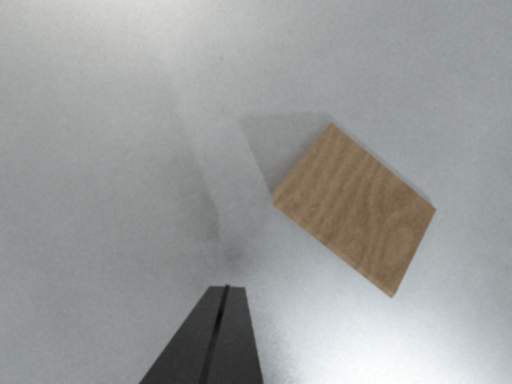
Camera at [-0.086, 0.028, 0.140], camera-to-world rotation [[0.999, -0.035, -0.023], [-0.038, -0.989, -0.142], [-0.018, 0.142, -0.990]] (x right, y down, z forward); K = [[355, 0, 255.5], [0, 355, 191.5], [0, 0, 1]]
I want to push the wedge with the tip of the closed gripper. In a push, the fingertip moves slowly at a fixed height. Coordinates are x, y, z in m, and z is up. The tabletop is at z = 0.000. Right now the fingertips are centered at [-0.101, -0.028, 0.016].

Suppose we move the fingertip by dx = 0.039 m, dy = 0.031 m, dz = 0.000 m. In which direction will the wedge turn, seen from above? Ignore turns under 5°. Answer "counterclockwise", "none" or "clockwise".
clockwise
